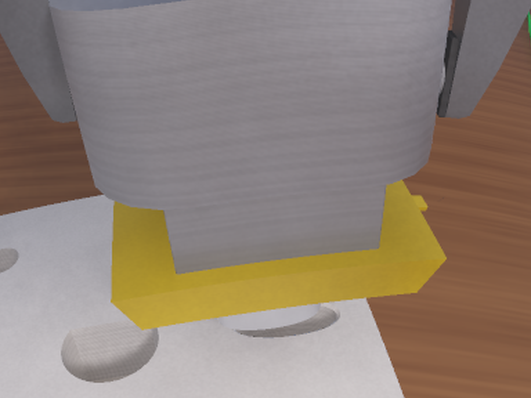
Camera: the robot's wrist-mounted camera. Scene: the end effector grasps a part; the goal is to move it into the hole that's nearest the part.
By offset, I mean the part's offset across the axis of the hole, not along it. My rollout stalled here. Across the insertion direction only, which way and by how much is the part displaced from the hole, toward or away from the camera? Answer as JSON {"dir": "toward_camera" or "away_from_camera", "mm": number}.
{"dir": "toward_camera", "mm": 5.7}
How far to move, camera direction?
5.7 mm away from the camera.
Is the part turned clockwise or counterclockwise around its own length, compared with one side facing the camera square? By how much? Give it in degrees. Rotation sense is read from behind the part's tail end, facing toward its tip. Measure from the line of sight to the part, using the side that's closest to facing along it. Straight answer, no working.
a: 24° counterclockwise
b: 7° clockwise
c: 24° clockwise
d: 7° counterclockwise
d
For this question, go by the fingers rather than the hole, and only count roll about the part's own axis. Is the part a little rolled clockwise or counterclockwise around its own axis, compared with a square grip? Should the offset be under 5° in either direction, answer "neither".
Counterclockwise
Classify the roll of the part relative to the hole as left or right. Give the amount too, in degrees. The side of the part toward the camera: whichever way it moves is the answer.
1° left
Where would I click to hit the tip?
(269, 315)
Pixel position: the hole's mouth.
(285, 317)
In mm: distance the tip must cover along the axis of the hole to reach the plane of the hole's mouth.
6.5 mm
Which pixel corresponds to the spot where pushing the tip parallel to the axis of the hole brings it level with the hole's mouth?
(269, 335)
